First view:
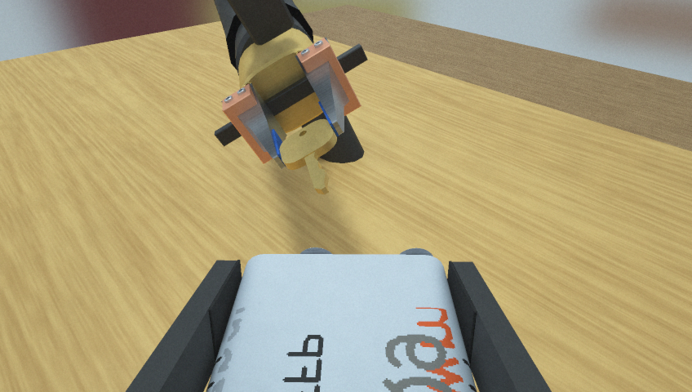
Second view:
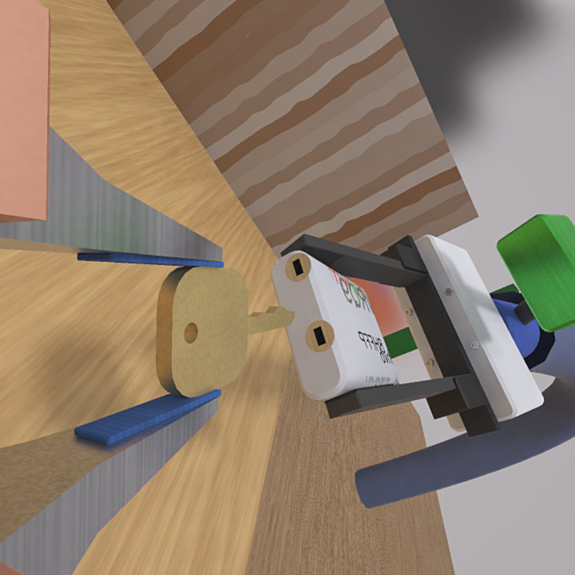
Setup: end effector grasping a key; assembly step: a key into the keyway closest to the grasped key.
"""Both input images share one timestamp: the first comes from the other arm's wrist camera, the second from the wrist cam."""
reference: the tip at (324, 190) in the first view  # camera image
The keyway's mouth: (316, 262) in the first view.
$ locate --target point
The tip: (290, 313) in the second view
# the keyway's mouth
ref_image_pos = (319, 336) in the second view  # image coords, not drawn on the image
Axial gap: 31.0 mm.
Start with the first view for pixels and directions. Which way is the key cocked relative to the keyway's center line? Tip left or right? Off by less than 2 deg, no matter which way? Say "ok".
Right
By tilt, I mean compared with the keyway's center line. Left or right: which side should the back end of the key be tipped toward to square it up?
Right
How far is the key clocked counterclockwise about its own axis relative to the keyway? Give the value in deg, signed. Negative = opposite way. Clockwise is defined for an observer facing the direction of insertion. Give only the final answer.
-26.8
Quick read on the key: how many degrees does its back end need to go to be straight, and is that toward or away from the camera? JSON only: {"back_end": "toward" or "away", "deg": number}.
{"back_end": "toward", "deg": 2.4}
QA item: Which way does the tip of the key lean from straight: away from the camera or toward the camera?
The tip leans 2.4° toward the camera.
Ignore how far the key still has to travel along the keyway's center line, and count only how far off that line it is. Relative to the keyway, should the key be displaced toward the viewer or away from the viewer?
Away from the viewer
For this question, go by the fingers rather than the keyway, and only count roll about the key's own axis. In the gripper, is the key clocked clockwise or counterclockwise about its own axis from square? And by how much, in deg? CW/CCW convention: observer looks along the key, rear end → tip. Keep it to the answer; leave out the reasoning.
0.0 deg
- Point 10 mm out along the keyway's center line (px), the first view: (318, 241)
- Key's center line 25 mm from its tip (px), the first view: (313, 159)
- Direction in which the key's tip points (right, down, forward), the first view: [0.24, 0.54, -0.81]
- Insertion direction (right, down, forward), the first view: [-0.01, 0.57, -0.82]
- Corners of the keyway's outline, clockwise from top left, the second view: (313, 329), (320, 325), (326, 343), (318, 346)
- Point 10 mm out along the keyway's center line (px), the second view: (307, 332)
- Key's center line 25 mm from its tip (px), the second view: (246, 321)
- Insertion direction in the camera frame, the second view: [0.50, 0.22, 0.84]
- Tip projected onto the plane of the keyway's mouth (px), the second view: (332, 327)
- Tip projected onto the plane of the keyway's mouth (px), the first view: (318, 247)
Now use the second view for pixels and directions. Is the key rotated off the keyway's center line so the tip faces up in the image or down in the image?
Up
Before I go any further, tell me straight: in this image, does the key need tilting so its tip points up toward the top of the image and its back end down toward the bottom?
No
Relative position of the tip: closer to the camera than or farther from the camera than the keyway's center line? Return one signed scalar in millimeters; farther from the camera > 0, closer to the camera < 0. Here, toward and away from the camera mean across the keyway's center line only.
-4.3
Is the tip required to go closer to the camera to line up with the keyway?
No
